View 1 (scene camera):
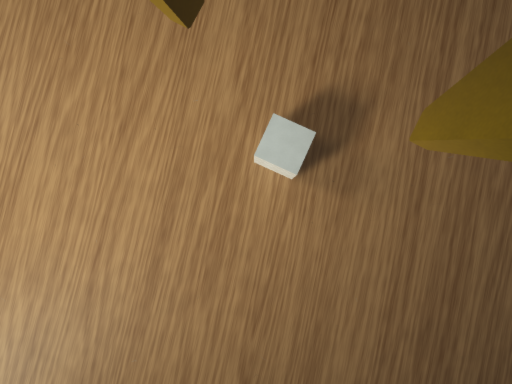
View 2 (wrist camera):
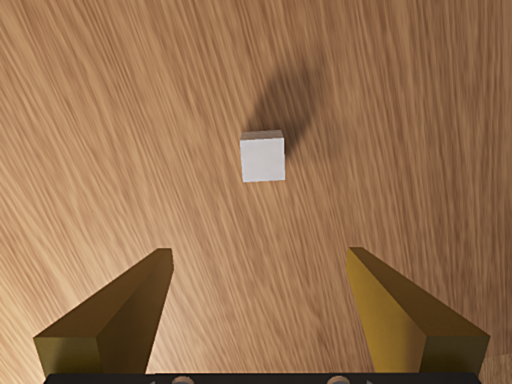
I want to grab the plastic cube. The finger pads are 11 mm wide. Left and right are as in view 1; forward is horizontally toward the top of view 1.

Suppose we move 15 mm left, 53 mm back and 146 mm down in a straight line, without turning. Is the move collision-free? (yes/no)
yes
